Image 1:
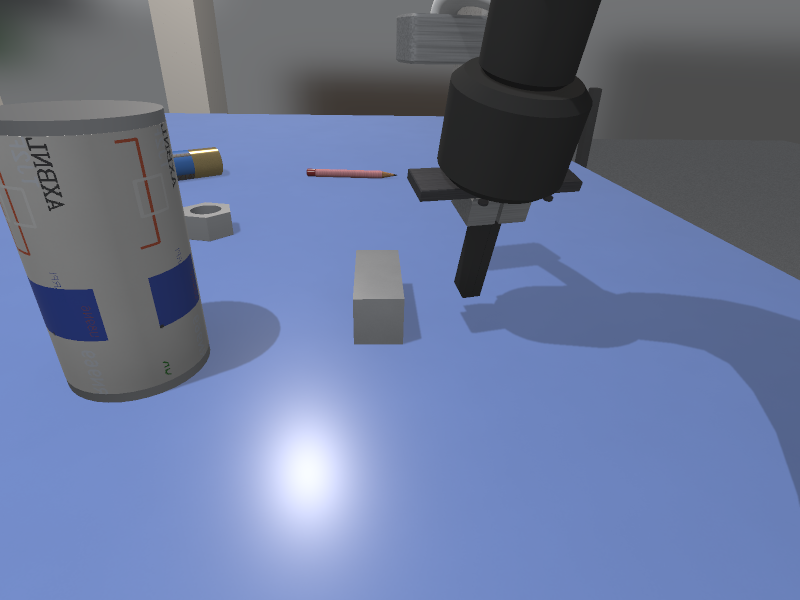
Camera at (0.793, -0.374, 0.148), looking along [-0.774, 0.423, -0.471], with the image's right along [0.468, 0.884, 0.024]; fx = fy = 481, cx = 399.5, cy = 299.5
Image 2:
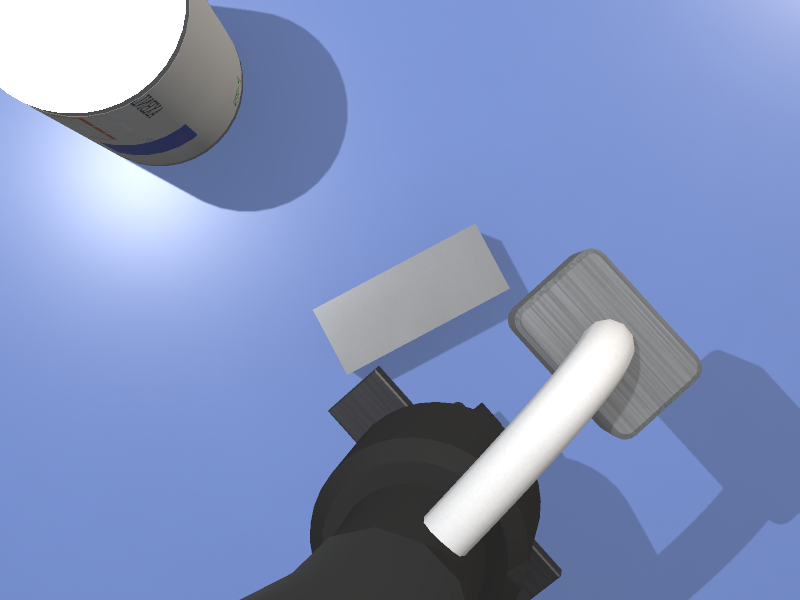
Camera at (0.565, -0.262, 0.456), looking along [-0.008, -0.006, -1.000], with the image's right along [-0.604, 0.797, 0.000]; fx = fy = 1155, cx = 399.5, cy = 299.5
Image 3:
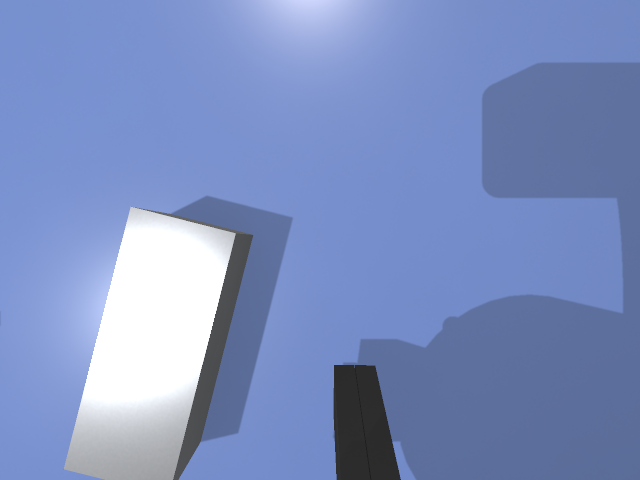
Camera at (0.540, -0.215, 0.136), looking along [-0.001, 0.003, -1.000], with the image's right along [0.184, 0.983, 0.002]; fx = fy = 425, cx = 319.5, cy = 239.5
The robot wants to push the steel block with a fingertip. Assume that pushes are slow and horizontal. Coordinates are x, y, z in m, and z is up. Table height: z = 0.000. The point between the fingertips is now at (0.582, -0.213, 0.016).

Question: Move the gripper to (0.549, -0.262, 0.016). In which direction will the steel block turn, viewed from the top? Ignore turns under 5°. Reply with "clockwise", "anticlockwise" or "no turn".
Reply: anticlockwise

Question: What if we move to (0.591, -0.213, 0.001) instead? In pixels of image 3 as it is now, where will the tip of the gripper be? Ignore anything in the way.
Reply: (355, 398)

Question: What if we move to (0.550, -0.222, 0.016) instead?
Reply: (299, 282)

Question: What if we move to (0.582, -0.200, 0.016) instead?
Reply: (397, 377)
